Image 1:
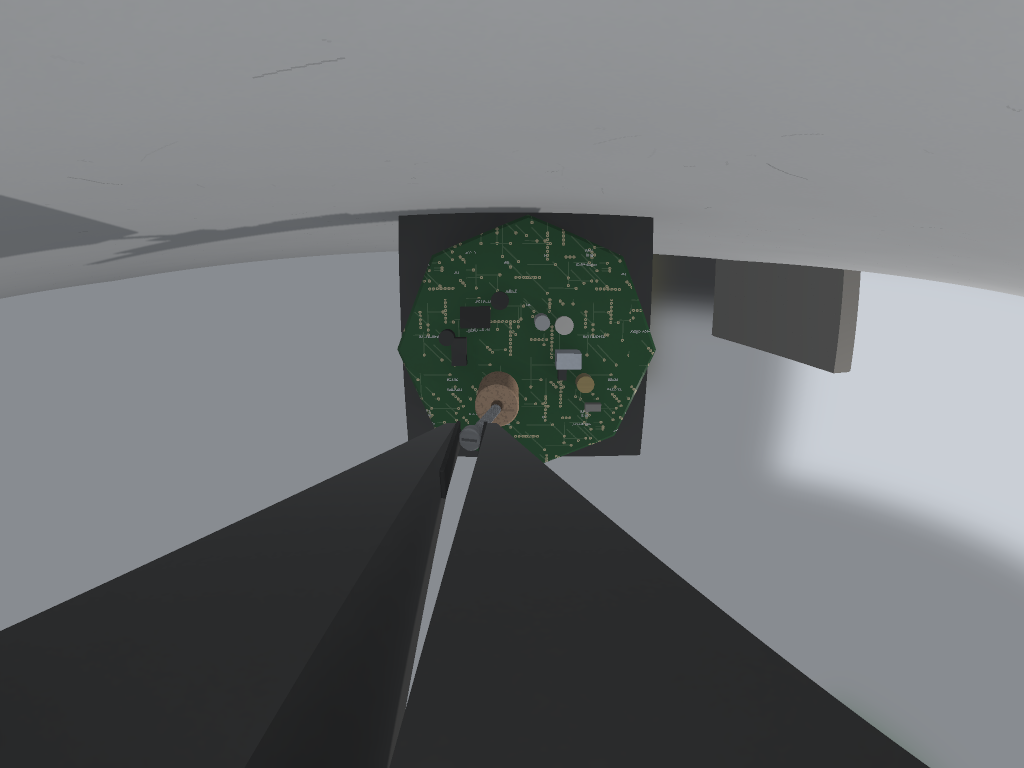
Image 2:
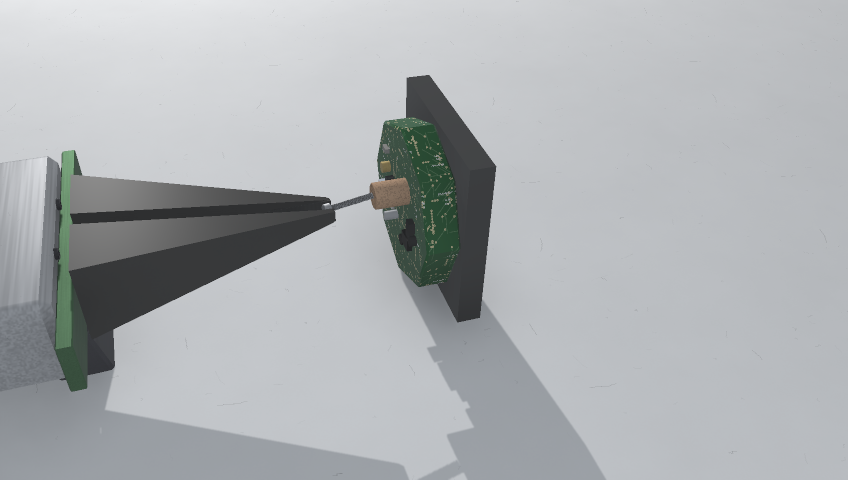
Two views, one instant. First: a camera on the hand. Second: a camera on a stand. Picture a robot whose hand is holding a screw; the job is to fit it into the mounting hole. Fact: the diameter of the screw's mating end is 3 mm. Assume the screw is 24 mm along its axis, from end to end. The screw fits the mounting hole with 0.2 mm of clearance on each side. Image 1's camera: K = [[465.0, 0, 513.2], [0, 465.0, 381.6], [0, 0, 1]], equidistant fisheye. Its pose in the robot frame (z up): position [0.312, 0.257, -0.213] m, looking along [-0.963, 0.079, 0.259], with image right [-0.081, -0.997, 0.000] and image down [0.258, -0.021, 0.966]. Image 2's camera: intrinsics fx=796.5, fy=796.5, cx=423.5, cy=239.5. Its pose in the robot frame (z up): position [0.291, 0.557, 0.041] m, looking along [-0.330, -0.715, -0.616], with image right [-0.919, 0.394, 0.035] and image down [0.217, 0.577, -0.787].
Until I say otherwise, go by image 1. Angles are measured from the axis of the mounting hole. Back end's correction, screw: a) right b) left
a
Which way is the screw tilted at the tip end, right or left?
Right
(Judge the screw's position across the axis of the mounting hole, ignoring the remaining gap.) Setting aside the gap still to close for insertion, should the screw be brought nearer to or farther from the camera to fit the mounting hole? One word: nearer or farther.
nearer
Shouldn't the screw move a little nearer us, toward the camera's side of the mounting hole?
Yes
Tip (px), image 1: x=496, y=409
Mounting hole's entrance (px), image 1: x=496, y=406
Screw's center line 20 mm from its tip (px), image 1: x=474, y=433
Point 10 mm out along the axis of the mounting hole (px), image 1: x=495, y=417
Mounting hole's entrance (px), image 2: x=372, y=196
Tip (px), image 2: x=372, y=195
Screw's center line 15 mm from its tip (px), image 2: x=343, y=204
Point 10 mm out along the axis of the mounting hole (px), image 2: x=351, y=199
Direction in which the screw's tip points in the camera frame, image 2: [0.85, -0.30, 0.43]
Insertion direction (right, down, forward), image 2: [0.95, -0.17, 0.27]
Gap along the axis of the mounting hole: 0.4 mm
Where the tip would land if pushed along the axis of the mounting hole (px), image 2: x=373, y=195
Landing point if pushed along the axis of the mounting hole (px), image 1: x=496, y=408
